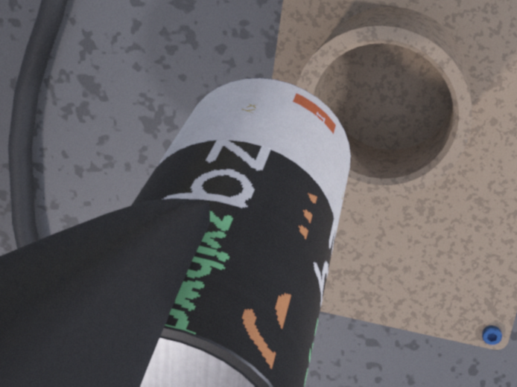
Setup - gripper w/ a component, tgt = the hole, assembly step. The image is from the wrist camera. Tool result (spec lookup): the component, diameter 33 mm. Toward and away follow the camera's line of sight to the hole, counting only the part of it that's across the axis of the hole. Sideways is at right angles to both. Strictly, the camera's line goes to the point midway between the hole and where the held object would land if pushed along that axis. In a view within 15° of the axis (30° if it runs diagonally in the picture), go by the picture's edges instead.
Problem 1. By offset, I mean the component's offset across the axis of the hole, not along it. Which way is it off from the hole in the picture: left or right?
Left
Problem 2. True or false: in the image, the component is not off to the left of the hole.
False
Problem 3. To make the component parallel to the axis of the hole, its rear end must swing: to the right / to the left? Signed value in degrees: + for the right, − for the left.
-6.2
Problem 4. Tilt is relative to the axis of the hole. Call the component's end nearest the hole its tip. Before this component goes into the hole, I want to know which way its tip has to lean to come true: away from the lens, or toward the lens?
Away from the lens
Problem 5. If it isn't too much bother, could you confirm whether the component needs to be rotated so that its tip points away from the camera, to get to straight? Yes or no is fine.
Yes
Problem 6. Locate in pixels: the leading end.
[267, 151]
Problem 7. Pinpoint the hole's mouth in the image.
[381, 114]
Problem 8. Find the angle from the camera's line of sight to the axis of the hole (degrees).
19.4
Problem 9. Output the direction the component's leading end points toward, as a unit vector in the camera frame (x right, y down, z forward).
[0.07, -0.46, 0.88]
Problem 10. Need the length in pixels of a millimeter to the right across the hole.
4.2
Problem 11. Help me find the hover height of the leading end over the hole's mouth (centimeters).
3.13
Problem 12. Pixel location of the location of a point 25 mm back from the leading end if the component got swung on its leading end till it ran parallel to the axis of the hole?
[228, 208]
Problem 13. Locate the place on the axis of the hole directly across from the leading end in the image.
[365, 165]
